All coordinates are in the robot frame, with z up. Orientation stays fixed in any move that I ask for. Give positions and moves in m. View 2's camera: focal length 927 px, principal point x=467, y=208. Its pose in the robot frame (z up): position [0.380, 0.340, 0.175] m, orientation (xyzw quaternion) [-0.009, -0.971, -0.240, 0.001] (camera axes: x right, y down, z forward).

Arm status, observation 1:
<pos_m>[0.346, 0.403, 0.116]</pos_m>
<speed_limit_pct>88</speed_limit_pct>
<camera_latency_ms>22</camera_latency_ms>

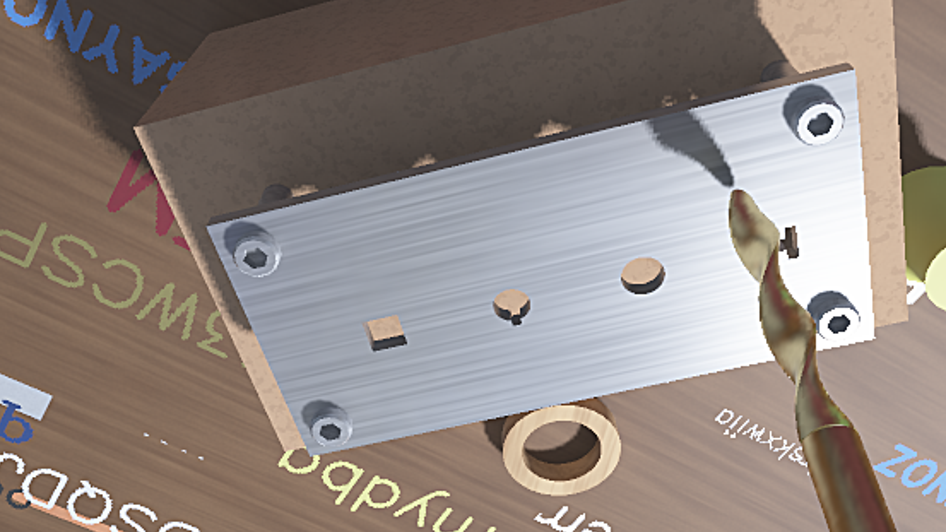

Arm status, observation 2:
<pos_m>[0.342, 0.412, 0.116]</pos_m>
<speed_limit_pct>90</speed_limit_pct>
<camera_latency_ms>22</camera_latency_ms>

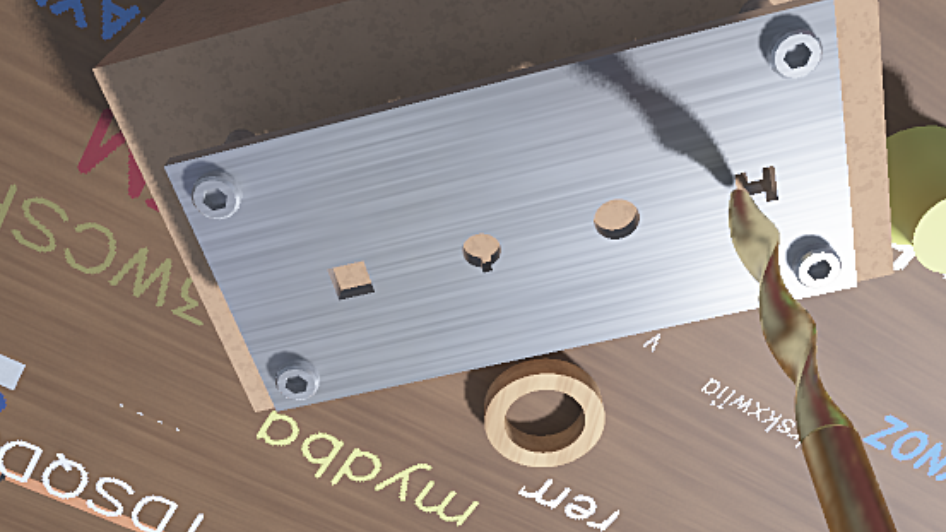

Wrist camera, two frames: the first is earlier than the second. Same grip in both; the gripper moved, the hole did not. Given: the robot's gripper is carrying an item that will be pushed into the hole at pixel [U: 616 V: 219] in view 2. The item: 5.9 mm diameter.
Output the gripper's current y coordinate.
0.412 m
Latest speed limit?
90%
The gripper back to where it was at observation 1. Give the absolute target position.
[0.346, 0.403, 0.116]
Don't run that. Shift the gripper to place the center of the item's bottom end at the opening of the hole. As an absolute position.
[0.358, 0.416, 0.112]
